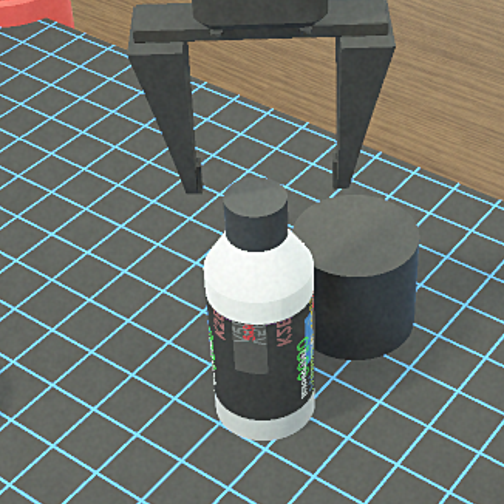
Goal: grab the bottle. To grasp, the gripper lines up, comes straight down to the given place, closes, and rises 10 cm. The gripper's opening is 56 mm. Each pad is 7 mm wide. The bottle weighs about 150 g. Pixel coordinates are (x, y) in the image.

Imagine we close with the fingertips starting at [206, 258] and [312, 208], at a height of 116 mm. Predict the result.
It's held firmly, and lifts cleanly.
